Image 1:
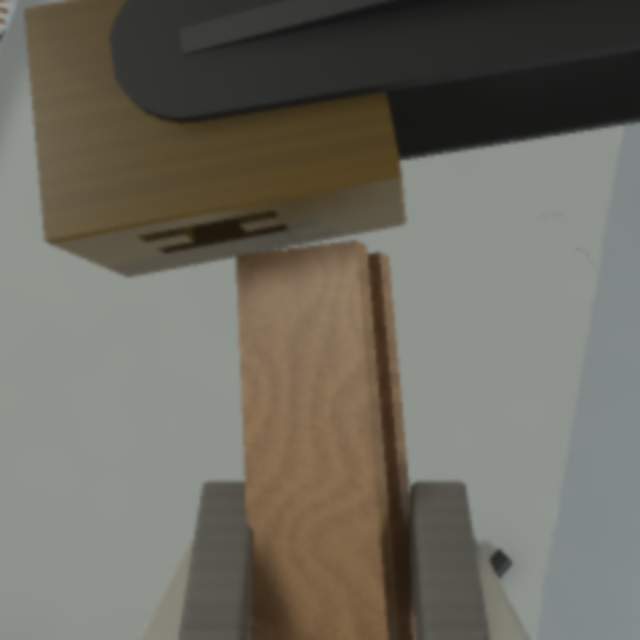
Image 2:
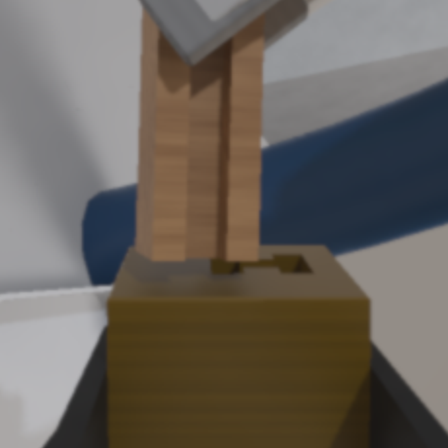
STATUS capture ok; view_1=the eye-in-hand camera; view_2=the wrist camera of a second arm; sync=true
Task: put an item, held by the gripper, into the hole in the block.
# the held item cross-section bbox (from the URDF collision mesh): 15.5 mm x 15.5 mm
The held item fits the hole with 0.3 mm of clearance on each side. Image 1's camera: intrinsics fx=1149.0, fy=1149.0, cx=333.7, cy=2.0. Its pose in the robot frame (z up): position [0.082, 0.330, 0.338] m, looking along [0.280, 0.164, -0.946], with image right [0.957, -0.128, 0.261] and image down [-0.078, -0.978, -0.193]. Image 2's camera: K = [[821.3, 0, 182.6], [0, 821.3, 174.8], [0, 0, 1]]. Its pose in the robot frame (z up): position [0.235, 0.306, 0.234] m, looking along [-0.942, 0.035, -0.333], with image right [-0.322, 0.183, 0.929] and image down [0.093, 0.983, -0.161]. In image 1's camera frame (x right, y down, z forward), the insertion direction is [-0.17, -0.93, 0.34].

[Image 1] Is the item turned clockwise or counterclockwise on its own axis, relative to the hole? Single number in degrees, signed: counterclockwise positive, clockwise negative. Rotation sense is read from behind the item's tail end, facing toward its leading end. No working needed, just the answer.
12.8
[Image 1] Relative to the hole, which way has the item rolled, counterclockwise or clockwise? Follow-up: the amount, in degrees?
Counterclockwise, 12.8°
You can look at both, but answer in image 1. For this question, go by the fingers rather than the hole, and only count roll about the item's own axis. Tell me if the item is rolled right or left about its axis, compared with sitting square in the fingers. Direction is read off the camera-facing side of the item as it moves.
Left
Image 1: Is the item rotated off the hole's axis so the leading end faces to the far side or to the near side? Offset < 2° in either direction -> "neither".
neither
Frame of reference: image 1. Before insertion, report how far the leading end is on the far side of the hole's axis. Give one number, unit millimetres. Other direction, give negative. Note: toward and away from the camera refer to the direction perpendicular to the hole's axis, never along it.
9.5
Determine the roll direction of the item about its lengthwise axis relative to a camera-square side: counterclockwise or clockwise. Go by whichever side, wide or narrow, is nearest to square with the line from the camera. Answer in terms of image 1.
Counterclockwise
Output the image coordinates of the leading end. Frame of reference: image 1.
(314, 256)
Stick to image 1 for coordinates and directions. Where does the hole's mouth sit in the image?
(216, 233)
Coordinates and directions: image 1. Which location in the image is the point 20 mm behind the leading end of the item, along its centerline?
(325, 422)
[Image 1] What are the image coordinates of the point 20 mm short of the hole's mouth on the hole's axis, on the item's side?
(240, 406)
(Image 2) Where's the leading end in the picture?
(193, 255)
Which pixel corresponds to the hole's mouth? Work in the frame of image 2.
(258, 263)
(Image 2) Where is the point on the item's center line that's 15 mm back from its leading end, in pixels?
(196, 157)
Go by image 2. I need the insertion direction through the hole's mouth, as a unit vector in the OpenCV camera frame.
[0.01, 1.00, 0.10]
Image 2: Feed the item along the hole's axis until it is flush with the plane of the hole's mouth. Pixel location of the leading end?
(194, 277)
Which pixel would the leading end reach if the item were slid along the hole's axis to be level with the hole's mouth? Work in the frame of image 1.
(310, 229)
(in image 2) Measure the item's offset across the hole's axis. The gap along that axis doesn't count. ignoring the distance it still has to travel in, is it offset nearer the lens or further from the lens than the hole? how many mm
nearer the lens, 10.9 mm
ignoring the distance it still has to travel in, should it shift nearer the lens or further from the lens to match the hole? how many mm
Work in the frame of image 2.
further from the lens, 10.9 mm
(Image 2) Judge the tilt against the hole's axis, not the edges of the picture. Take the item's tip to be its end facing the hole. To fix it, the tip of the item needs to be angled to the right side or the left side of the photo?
It needs to be angled to the right side.
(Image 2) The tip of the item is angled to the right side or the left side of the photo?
It is angled to the left side.
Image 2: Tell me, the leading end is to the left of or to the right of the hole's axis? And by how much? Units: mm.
Left, 10.3 mm
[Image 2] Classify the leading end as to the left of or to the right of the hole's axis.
Left
